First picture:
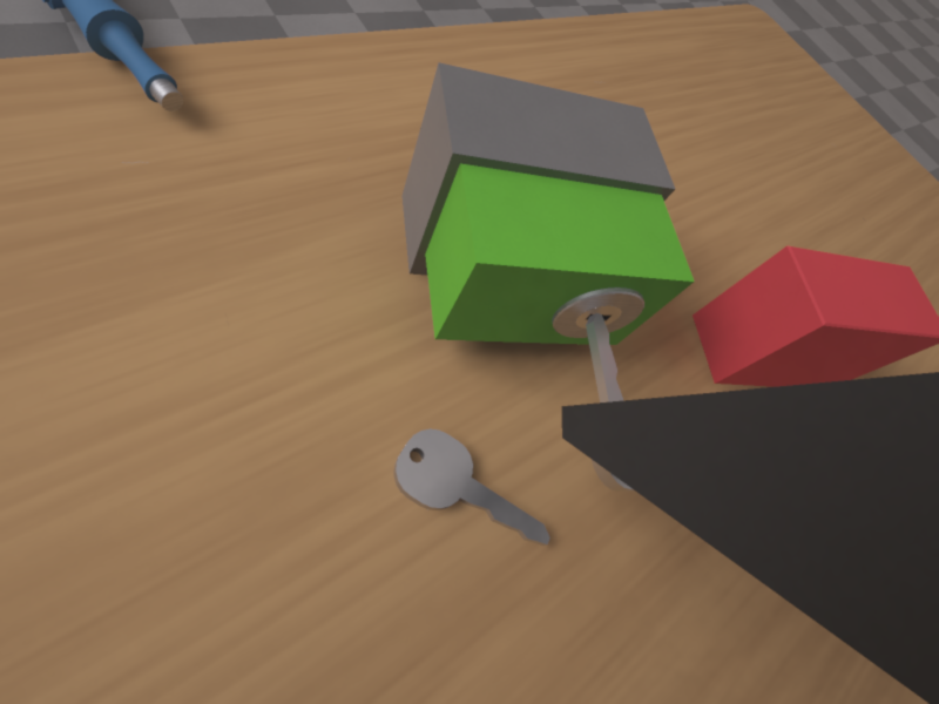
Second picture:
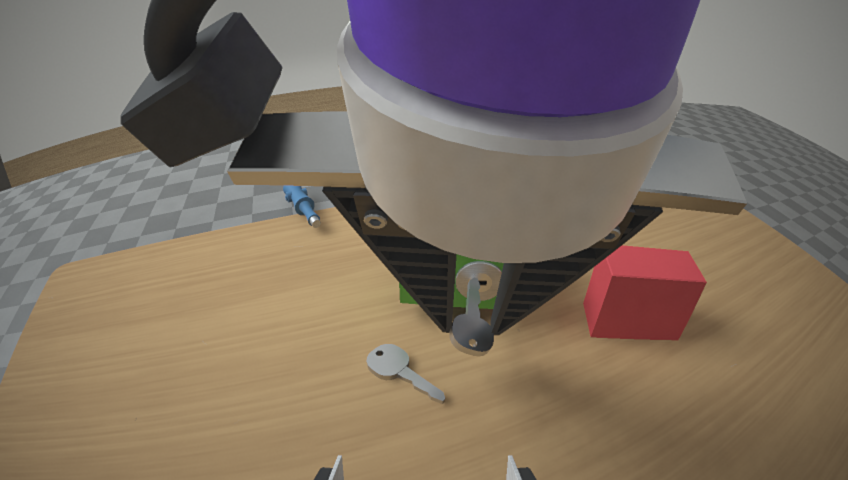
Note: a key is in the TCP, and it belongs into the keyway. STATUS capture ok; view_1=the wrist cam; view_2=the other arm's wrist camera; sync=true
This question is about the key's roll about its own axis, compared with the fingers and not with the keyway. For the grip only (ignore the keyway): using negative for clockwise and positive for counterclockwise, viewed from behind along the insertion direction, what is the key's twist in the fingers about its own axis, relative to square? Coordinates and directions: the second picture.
-18°
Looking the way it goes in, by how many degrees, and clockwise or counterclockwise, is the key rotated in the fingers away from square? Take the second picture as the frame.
It's rotated 18° clockwise away from square.
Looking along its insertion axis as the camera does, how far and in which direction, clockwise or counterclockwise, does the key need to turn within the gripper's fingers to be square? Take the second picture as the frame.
It needs to turn 18° counterclockwise in the fingers.
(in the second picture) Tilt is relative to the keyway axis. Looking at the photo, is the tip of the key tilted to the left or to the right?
To the right.
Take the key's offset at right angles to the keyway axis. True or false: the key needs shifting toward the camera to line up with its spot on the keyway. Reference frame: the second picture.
False
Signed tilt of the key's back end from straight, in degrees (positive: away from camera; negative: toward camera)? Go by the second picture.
+4°
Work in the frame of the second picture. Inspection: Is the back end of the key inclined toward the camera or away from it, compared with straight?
The back end is inclined 4° away from the camera.
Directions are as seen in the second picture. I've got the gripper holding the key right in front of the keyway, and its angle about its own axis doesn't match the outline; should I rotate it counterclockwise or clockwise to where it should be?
Rotate it 18° counterclockwise.
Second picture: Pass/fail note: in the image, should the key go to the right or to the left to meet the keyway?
To the right
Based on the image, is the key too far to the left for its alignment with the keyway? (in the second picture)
Yes
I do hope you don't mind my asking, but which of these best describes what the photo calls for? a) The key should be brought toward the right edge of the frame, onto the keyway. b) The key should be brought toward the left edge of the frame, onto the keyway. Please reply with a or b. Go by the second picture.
a
